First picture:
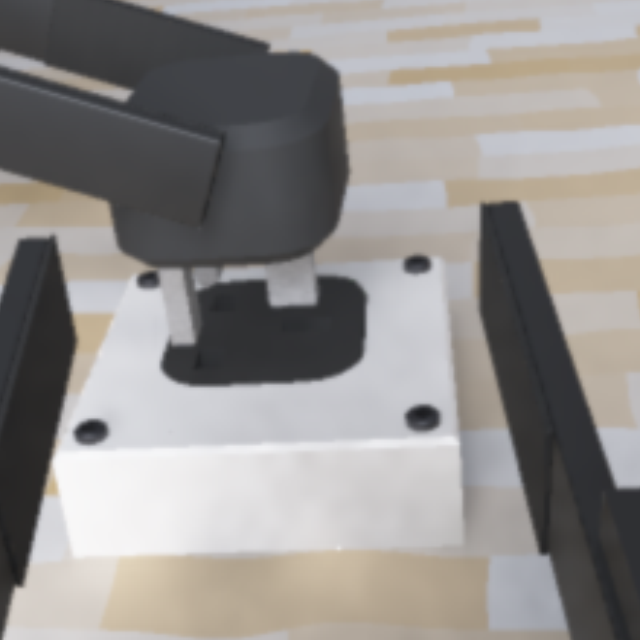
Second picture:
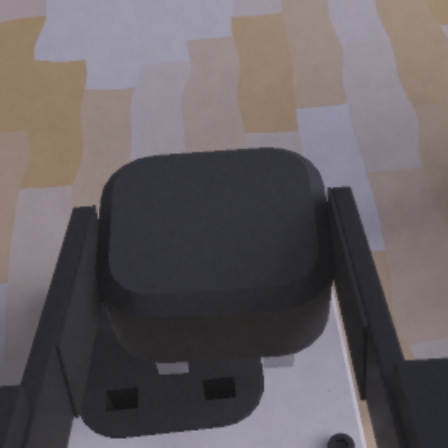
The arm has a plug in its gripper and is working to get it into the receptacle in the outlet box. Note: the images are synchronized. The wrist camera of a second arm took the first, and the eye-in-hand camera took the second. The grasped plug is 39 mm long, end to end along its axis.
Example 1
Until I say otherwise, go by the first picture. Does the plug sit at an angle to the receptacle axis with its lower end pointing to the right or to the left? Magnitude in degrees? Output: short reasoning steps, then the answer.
Lower end at (252,303)
30 mm back along its center line: (228,142)
If it were straight, that would be at (232,141)
The difference has a component of 3.8 px to the left
At about 6.1 px/mm, that's 3.8 / 6.1 = 0.6 mm
Its upper end leans asin(0.6 / 30) = 1° that way, so its lower end points to the right
So: Right, 1°
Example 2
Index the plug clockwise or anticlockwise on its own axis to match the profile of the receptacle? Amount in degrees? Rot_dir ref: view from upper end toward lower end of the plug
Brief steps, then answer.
Across its lower end, its midline runs from (188,306) to (317,300)
Matched to the receptacle, that would run from (188,308) to (318,298)
So it's rolled about 3° clockwise
So: Anticlockwise, 3°
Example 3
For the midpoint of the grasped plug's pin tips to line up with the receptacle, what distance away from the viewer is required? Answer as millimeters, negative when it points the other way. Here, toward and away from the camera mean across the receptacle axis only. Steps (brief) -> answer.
The first picture: lower end at (252,303), receptacle at (267,326)
The second picture: lower end at (224,323), receptacle at (168,356)
Let g be the gap along the axis, d the offset away from the first picture's camera, and s the offset to the right in the first picture
s ≈ -2.1 mm
In the first picture it looks 4.3 mm out along the axis: 0.89 g + 0.47 d = 4.3
In the second picture it looks 13.7 mm across the axis (right is positive): -1.0 d + 0.04 s = 13.7
Solving: g = 12.1 mm, d = -13.8 mm
So: 13.8
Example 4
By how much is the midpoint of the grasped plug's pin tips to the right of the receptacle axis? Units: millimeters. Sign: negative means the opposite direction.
-2.1
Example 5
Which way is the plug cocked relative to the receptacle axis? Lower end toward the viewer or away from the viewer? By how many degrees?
0°
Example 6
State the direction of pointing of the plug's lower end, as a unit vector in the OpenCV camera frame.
[0.13, 0.89, 0.45]
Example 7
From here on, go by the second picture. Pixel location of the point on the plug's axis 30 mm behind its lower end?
(215,246)
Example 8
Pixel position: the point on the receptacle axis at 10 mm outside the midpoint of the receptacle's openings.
(162,335)
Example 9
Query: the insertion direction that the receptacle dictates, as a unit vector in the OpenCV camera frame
[0.09, 0.59, 0.80]
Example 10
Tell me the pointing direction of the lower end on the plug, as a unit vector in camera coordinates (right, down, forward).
[0.07, 0.57, 0.82]
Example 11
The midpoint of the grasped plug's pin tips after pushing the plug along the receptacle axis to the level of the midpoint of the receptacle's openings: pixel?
(227,349)
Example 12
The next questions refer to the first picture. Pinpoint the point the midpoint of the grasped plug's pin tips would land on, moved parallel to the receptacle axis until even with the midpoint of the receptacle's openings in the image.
(260,363)
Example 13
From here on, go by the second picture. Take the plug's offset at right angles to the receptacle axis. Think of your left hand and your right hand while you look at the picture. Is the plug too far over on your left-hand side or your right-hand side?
It's too far over on the right-hand side.
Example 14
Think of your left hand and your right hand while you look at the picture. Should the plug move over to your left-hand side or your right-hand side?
It should move over to the left-hand side.
